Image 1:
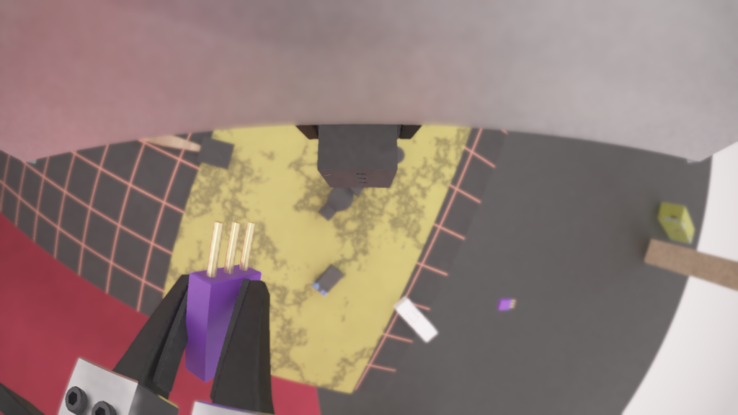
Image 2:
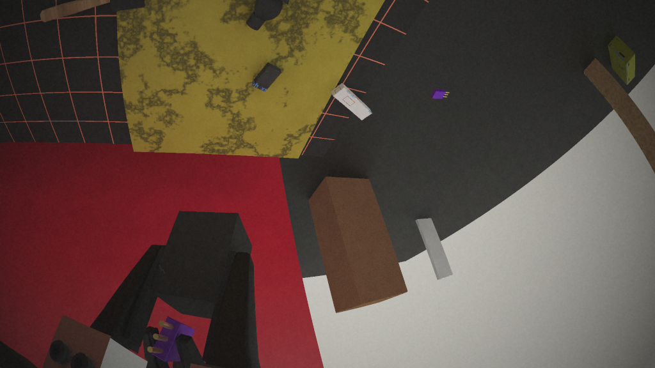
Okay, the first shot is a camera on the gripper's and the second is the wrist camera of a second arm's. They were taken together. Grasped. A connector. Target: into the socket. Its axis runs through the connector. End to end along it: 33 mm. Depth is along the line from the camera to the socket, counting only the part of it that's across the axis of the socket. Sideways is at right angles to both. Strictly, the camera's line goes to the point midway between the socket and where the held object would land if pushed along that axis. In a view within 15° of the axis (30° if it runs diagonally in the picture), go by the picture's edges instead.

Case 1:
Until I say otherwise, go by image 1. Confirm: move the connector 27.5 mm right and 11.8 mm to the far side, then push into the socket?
Not yet. Swing the connector's rear end 11° right and 10° to the near side, pivoting on its tip. Roll it 15° clockwise, as seen from its rear end. Then make that move, and slide it straight in.
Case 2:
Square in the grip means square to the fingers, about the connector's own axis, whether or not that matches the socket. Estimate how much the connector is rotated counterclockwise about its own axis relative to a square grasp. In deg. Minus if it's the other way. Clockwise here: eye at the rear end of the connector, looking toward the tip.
16
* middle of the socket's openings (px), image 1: (361, 179)
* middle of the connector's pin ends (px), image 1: (236, 222)
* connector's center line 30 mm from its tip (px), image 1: (219, 351)
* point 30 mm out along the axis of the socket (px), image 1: (360, 300)
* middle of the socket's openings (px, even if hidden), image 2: (218, 283)
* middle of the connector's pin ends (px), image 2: (155, 336)
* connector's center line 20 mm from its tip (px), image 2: (173, 340)
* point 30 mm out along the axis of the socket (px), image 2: (246, 314)
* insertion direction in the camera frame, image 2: [0.00, -0.69, -0.72]
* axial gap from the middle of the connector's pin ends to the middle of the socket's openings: 12.0 mm
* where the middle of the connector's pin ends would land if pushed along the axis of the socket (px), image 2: (134, 325)
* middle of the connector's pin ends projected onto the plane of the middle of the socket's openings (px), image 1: (240, 163)
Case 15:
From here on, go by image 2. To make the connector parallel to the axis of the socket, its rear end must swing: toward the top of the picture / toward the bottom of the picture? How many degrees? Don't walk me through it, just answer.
down, 1°
